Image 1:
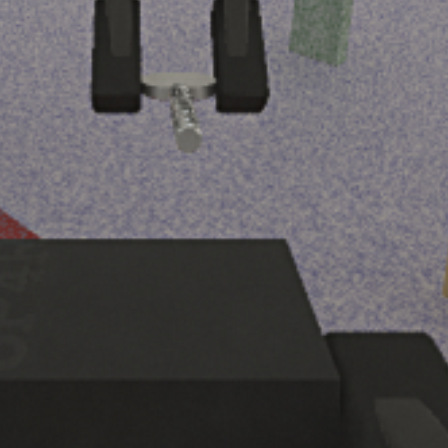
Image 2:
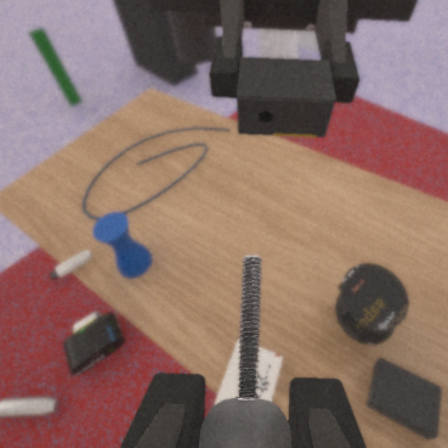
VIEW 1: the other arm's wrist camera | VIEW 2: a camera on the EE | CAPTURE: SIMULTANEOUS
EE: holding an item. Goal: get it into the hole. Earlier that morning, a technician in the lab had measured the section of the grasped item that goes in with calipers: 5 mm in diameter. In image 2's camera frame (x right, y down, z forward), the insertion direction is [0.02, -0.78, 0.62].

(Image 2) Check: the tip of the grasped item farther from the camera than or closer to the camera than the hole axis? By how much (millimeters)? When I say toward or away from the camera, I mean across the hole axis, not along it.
Farther, 0.3 mm
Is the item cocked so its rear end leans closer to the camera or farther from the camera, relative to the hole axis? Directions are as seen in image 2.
Farther
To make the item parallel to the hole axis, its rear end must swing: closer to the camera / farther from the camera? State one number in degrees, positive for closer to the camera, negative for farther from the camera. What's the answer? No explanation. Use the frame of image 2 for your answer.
2
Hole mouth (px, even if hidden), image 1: (196, 312)
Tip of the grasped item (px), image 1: (188, 139)
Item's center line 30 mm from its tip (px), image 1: (179, 91)
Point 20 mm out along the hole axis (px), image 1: (184, 220)
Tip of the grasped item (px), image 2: (252, 258)
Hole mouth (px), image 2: (265, 117)
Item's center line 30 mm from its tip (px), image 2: (246, 411)
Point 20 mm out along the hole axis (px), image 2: (264, 164)
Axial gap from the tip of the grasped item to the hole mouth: 49.0 mm
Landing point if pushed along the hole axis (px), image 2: (258, 118)
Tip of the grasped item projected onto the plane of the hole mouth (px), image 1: (219, 314)
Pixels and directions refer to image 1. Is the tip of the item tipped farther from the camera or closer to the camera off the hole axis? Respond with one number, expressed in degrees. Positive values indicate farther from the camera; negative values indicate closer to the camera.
-2
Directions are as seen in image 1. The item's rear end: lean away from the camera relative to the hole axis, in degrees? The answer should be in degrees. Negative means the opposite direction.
2
